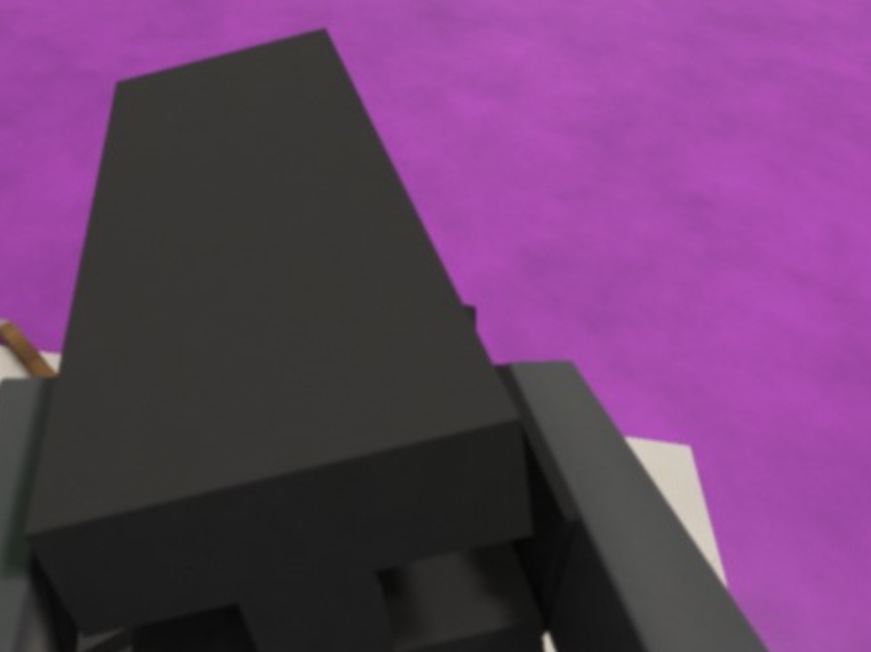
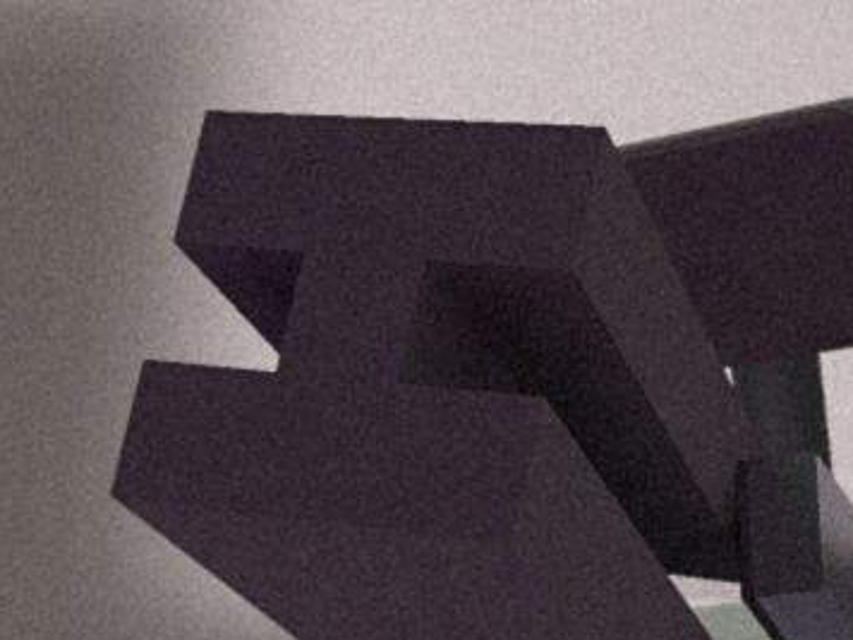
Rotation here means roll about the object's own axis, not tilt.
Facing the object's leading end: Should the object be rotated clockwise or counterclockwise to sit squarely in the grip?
Counterclockwise
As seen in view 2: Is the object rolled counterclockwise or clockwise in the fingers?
Clockwise
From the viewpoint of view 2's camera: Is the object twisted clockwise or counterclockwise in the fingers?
Clockwise
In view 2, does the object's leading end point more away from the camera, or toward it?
Toward
